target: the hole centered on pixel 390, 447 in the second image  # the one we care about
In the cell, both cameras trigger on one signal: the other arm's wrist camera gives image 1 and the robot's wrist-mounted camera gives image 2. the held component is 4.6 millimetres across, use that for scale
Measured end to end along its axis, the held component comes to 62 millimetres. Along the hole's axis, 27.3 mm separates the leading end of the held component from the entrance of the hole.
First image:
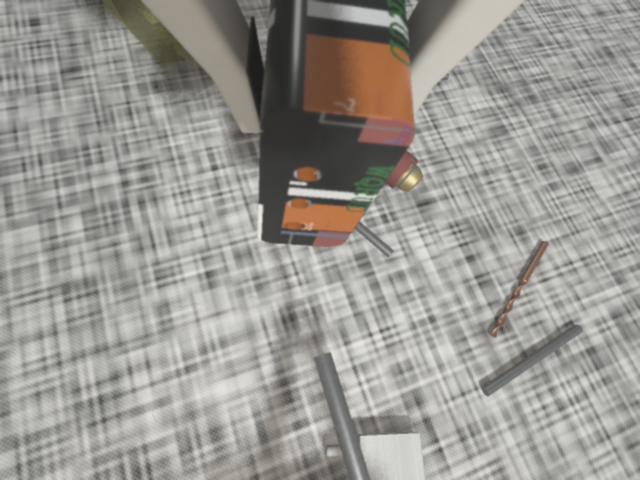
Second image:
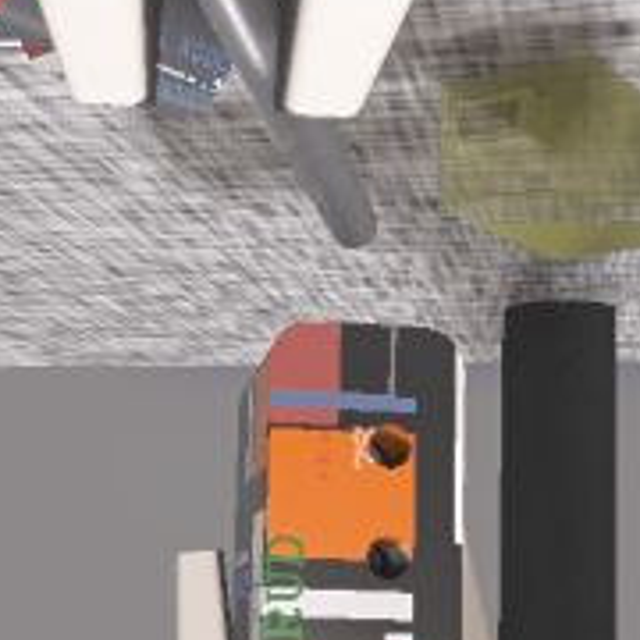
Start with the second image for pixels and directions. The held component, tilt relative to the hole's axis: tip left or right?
Right
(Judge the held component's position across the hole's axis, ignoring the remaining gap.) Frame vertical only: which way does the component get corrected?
Toward the bottom
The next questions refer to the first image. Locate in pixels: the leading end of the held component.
[322, 354]
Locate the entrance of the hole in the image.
[294, 225]
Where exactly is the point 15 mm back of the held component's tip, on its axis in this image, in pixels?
[341, 416]
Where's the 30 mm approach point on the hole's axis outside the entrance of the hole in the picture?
[288, 362]
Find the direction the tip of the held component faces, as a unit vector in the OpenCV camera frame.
[-0.30, -0.91, 0.27]
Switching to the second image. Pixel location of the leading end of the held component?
[353, 226]
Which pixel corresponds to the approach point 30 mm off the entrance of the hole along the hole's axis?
[458, 405]
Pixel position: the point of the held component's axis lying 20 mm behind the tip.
[317, 154]
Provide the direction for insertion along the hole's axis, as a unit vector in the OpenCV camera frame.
[-0.07, 0.13, 0.99]
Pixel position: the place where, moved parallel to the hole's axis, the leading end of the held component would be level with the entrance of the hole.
[309, 293]
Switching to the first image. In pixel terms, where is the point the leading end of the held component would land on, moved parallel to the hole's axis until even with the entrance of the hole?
[323, 250]
